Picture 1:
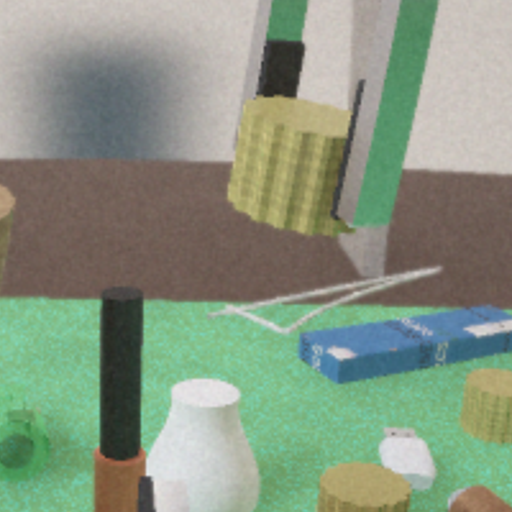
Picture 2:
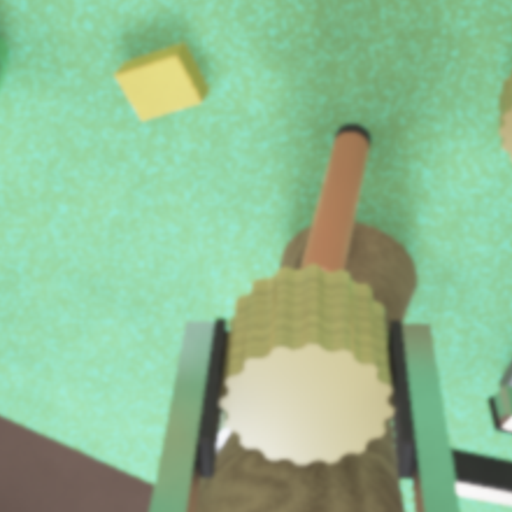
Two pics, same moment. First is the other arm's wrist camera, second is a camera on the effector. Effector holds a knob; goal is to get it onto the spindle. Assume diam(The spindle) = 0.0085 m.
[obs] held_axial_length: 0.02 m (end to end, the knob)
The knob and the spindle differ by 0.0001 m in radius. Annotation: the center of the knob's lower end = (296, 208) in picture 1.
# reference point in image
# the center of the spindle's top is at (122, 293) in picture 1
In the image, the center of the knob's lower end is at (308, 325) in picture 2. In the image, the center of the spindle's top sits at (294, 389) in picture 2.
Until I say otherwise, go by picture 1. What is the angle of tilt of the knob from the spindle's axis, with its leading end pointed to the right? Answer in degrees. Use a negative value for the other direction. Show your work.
Leading end at (296, 208)
10 mm back along its center line: (305, 162)
If it were straight, that would be at (298, 160)
The difference has a component of 6.5 px to the right
At about 4.9 px/mm, that's 6.5 / 4.9 = 1.3 mm
Its tail end leans asin(1.3 / 10) = 7° that way, so its leading end points to the left
Answer: -7
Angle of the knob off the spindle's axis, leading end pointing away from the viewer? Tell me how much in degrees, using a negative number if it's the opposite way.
6
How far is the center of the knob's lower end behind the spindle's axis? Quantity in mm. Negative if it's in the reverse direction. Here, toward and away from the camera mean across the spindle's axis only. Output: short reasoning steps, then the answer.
Picture 1: leading end at (296, 208), spindle at (122, 293)
Picture 2: leading end at (308, 325), spindle at (294, 389)
Let g be the gap along the axis, d the offset away from picture 1's camera, and s the offset to the right in picture 1
s ≈ 34.3 mm
In picture 1 it looks 17.9 mm out along the axis: 0.95 g + 0.31 d - 0.03 s = 17.9
In picture 2 it looks -0.2 mm across the axis (right is positive): -0.92 d + 0.39 s = -0.2
Solving: g = 15.1 mm, d = 14.8 mm
Answer: 14.8
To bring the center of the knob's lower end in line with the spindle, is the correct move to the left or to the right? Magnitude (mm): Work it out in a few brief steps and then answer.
Leading end at (296, 208), spindle at (122, 293)
Gap along the axis ≈ 15.1 mm
Pushed straight on, it lands at (291, 278)
Its miss has a component of 168.8 px to the right
Scale that way ≈ 4.93 px/mm
Offset = 168.8 / 4.93 = 34.2 mm
Answer: Left, 34.2 mm
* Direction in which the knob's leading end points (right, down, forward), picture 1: [-0.12, 0.88, 0.46]
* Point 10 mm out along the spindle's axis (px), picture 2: (285, 425)
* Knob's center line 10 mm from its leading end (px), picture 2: (307, 364)
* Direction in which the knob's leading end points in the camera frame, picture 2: [0.00, -0.55, 0.83]
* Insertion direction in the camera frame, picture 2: [0.16, -0.59, 0.79]
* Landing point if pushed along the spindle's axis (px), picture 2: (321, 271)
